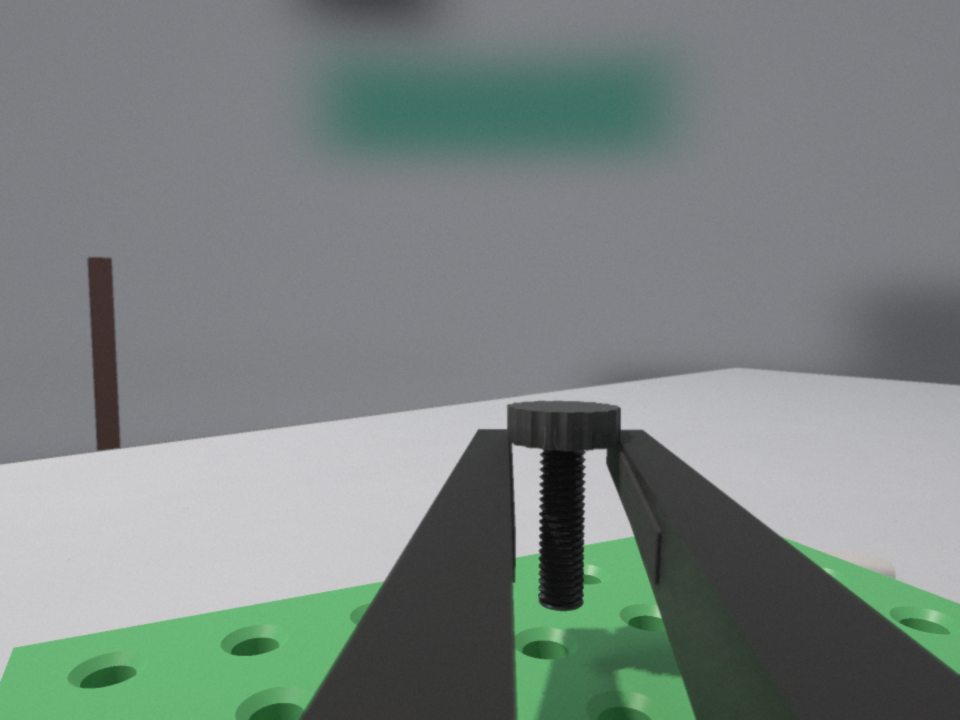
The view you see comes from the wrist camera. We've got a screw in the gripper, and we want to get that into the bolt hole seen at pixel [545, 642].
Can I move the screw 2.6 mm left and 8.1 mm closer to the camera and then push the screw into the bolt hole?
Not yet. That move goes the wrong way. Swing the screw's rear end 3° closer to the camera, pivoting on its lower end. Move the screw 2.6 mm left and 8.1 mm farther from the camera. Then slide it straight in.
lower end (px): (560, 602)
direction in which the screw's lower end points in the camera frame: [-0.01, 1.00, 0.04]
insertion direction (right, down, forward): [0.00, 1.00, 0.09]
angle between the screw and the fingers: 100°
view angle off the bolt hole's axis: 63°
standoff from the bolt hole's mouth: 11.4 mm
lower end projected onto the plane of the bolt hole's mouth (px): (560, 666)
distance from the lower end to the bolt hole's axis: 8.6 mm
